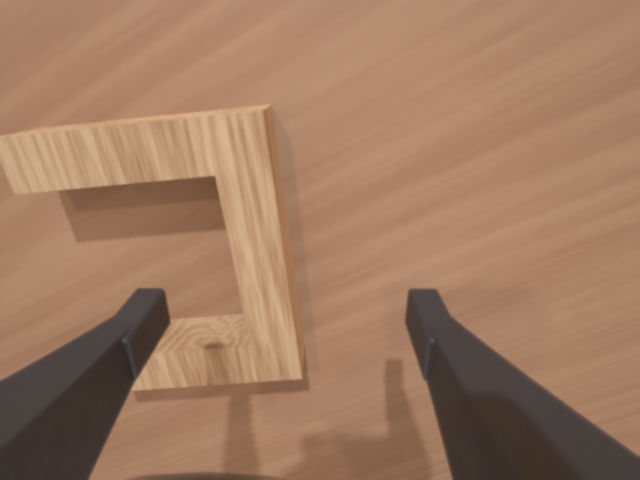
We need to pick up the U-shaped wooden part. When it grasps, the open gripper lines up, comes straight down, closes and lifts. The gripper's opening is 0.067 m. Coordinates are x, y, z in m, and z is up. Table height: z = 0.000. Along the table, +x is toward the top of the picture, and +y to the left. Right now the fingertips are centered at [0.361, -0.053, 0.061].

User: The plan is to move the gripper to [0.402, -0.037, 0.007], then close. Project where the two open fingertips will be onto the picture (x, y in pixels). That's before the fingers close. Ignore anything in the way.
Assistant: [160, 130] and [342, 129]

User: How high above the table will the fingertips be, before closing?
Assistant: 0.007 m

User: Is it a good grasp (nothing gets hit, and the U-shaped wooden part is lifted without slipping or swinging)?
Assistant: No
